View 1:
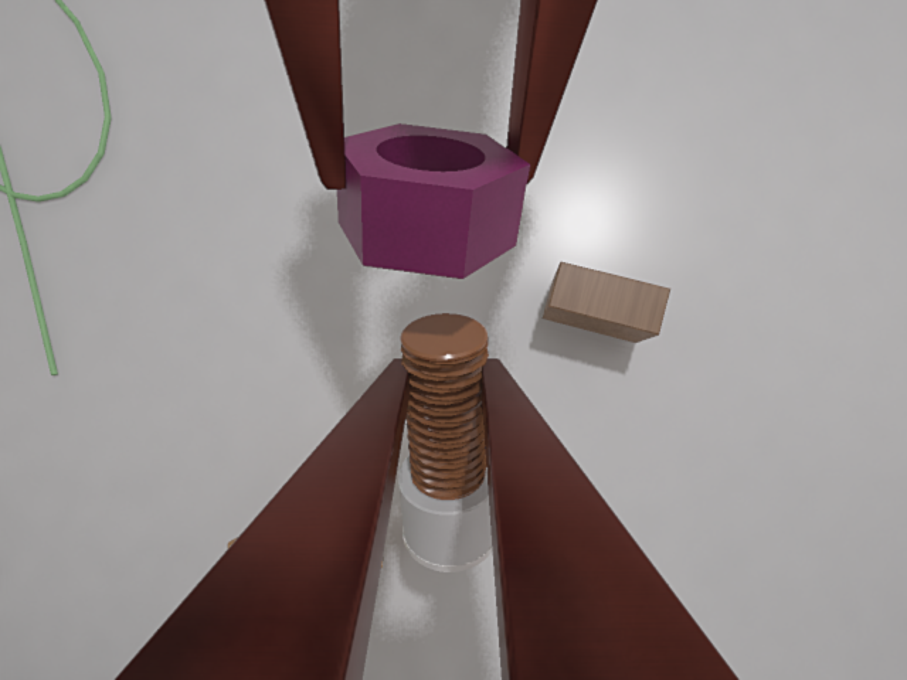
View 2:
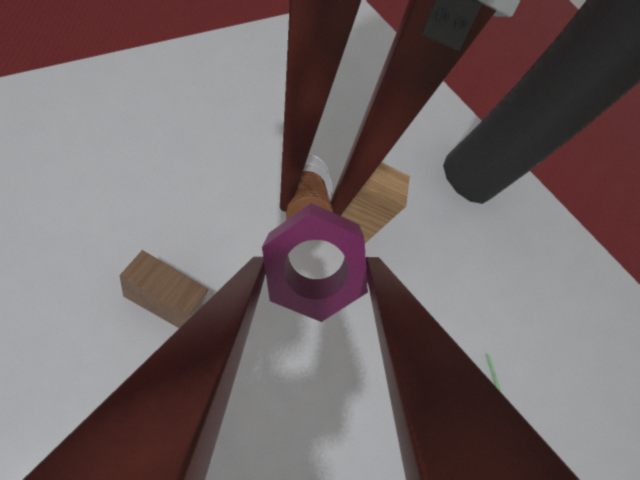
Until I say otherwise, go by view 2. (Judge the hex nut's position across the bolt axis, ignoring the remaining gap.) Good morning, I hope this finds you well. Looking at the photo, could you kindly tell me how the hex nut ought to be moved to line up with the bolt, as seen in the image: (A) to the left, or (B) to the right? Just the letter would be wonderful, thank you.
A

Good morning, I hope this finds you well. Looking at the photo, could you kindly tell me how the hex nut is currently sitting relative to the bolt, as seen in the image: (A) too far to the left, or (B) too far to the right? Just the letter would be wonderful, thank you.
B

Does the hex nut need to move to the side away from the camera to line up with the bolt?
No

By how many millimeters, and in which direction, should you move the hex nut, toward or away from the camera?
5.9 mm toward the camera

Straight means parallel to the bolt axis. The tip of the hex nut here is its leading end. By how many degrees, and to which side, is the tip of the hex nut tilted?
3° to the right

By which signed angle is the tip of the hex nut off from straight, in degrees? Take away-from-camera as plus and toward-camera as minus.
+8°

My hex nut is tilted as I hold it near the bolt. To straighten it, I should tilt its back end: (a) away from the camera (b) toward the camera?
a
